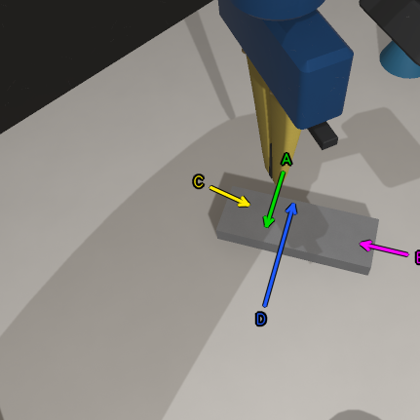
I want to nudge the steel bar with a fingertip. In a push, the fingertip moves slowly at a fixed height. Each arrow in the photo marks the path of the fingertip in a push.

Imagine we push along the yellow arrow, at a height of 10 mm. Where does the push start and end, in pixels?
From (210, 187) to (247, 204)

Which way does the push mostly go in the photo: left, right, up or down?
right

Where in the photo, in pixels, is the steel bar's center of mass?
(297, 229)

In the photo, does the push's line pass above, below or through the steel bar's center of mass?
Through it

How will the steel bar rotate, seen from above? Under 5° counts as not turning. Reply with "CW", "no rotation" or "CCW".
no rotation
